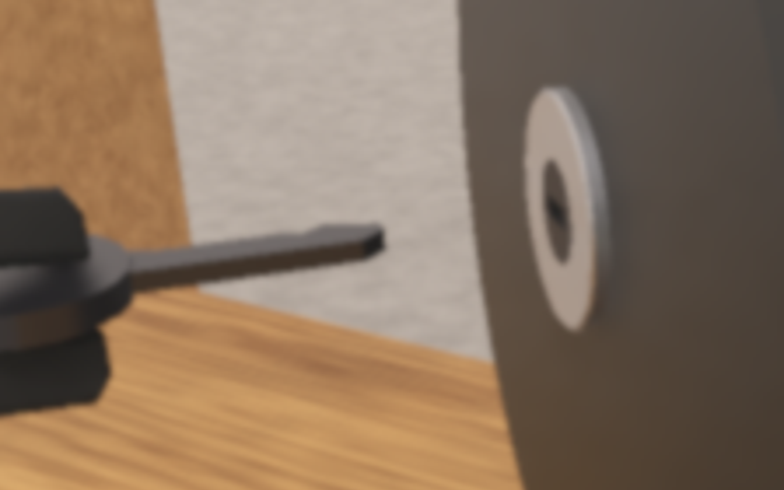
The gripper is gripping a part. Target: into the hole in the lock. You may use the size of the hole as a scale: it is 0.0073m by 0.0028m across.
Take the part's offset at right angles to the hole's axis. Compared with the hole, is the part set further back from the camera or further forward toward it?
Further forward

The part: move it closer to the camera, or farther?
Farther

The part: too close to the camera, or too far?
Too close
